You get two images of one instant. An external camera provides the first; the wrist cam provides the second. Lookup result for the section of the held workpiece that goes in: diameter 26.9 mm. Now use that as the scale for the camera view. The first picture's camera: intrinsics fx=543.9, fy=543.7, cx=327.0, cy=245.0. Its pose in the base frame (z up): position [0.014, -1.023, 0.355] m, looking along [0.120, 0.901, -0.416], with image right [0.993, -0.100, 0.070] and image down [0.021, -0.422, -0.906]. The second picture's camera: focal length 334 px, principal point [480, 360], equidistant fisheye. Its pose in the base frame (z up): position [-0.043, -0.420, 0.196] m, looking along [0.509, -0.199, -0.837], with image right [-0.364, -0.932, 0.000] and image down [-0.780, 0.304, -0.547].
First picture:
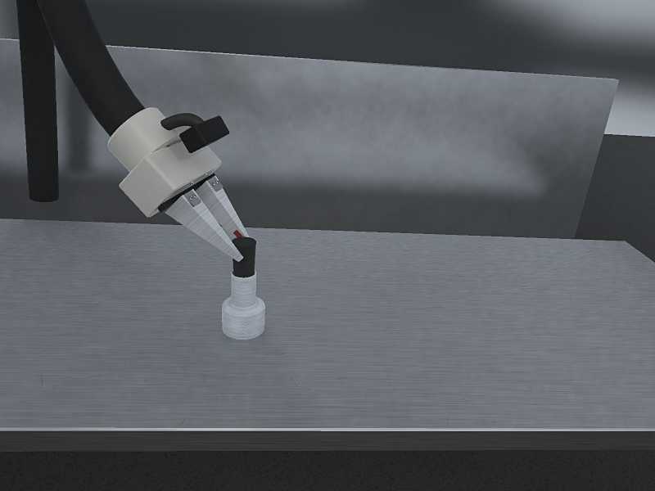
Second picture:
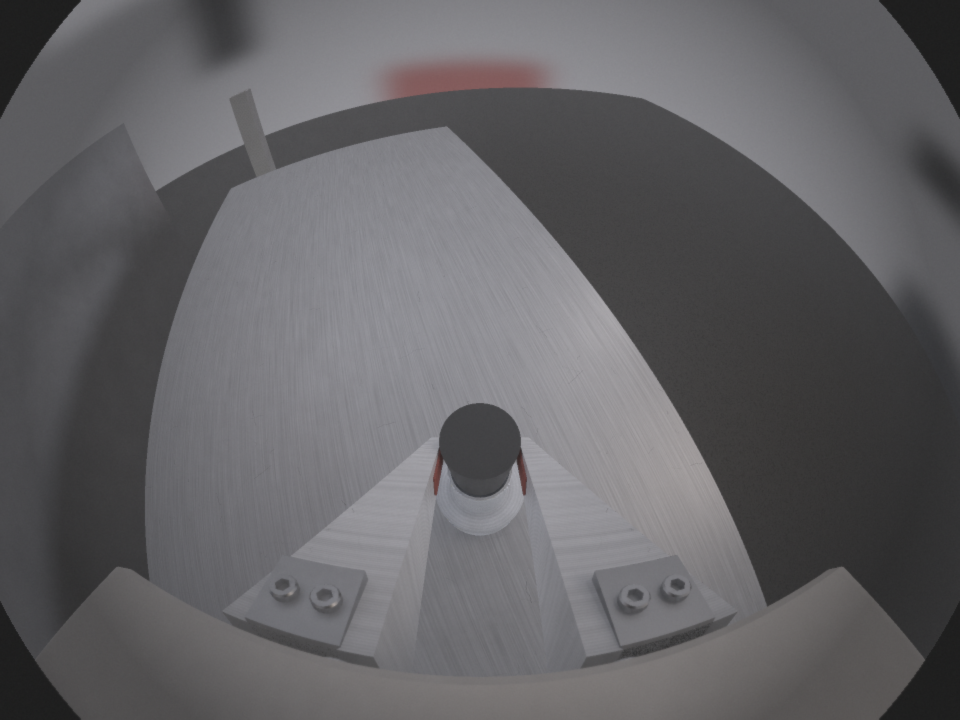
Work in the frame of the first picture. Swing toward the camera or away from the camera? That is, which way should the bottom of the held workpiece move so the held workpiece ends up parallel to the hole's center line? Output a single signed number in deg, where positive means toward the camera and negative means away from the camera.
0
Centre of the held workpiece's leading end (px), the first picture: [243, 271]
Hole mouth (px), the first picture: [243, 272]
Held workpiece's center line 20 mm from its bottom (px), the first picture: [243, 256]
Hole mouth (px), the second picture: [479, 468]
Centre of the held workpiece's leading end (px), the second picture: [479, 468]
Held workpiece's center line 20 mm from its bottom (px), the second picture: [479, 456]
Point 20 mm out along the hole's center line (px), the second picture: [479, 456]
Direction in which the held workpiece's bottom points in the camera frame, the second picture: [0.00, 0.55, 0.84]
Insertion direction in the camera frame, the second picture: [0.00, 0.55, 0.84]
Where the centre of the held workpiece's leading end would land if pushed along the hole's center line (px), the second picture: [479, 468]
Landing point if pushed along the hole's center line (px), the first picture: [243, 272]
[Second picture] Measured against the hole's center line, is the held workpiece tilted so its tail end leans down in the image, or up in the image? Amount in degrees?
0 degrees
